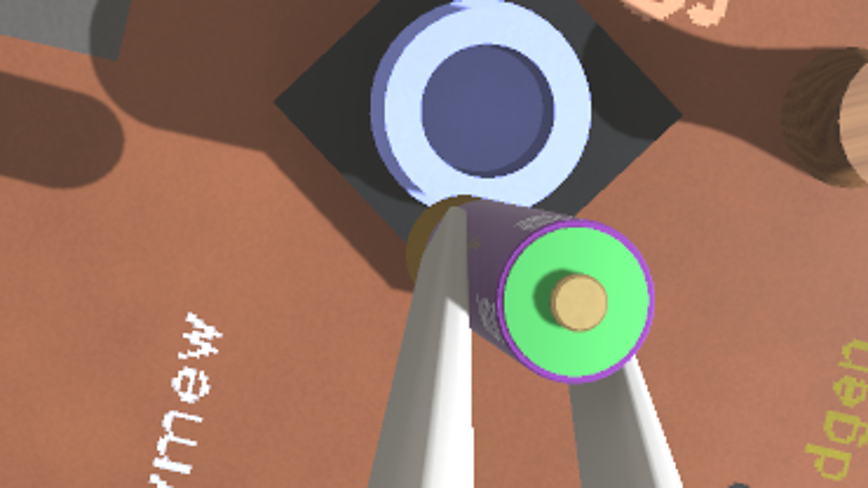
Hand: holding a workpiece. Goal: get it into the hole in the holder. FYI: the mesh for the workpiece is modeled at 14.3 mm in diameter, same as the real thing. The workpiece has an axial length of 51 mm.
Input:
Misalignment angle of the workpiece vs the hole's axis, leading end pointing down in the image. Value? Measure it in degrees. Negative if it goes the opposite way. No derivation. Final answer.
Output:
2

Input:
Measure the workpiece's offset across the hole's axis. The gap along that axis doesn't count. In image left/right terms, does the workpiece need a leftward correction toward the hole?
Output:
No

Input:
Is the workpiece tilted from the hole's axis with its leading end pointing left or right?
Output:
Left

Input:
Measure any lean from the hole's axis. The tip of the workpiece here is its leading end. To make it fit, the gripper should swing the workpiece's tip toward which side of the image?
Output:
Right

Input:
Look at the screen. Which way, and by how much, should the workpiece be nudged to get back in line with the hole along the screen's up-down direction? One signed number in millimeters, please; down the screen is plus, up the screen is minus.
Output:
-17.2 mm

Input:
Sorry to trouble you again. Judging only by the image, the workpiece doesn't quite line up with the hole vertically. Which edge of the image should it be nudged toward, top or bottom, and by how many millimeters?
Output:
Top, 17.2 mm

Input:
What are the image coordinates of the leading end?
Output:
[463, 253]

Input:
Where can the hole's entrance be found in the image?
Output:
[487, 111]

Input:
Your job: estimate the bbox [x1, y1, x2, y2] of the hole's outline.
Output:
[420, 44, 554, 177]

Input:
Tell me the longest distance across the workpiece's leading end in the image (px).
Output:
117 px

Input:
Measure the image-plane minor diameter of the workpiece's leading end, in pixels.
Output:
113 px

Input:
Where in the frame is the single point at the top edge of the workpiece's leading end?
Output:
[462, 194]

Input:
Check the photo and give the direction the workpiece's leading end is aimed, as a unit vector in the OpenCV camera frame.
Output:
[-0.14, 0.02, 0.99]

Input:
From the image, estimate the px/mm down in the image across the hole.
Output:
7.8

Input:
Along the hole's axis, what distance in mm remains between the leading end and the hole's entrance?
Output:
Can't tell exactly from nearly end-on: about 1 to 20 mm. A side view would help.

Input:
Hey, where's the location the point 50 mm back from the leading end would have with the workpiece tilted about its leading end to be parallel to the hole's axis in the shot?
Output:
[495, 324]

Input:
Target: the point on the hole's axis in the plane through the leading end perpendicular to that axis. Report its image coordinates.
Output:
[492, 112]

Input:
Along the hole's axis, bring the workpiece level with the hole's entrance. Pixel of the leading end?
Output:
[459, 246]
